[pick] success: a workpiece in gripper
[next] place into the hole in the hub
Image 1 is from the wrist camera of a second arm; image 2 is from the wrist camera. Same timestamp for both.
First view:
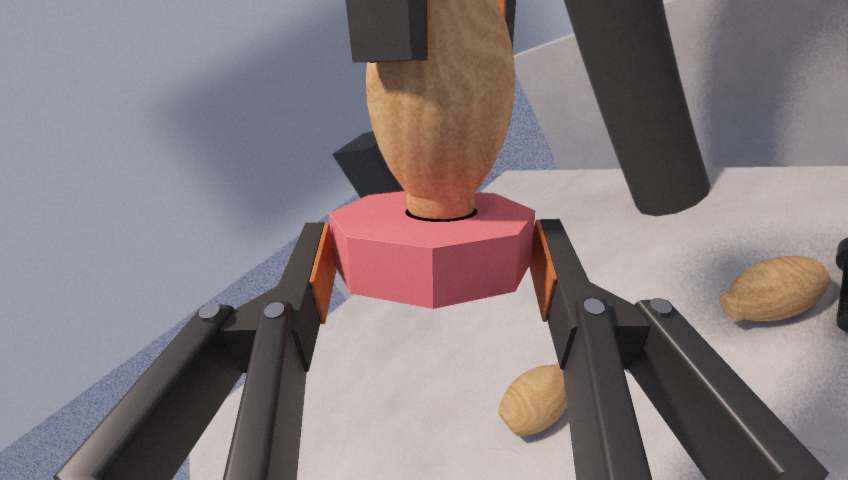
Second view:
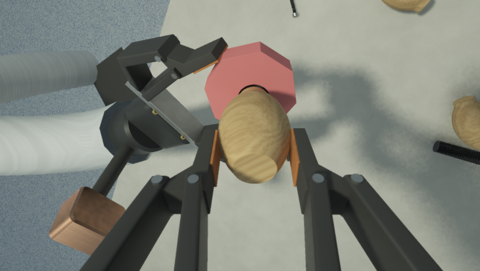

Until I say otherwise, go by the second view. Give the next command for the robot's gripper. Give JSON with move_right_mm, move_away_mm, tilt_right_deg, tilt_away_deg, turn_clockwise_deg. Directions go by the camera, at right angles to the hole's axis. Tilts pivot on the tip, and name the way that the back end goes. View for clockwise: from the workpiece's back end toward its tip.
{"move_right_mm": 0.0, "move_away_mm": 0.0, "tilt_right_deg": 0, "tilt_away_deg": 0, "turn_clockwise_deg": 0}
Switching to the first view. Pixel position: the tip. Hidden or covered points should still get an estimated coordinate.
[441, 209]
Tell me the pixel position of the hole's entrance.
[441, 211]
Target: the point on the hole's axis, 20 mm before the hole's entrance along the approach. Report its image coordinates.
[440, 143]
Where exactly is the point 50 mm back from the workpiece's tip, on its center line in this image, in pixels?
[439, 25]
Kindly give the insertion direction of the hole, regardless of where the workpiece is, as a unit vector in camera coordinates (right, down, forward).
[0.02, 0.95, 0.32]
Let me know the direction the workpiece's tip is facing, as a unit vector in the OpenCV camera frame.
[0.02, 0.95, 0.33]
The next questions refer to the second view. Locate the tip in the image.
[253, 99]
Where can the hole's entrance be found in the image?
[253, 98]
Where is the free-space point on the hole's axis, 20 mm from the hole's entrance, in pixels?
[254, 116]
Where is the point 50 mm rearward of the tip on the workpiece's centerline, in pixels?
[254, 152]
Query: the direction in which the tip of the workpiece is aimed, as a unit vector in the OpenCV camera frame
[0.03, -0.64, 0.77]
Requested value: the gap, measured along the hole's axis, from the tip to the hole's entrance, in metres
0.0005 m
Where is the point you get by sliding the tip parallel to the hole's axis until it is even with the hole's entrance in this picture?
[253, 98]
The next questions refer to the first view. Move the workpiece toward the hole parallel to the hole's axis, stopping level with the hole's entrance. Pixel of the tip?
[441, 211]
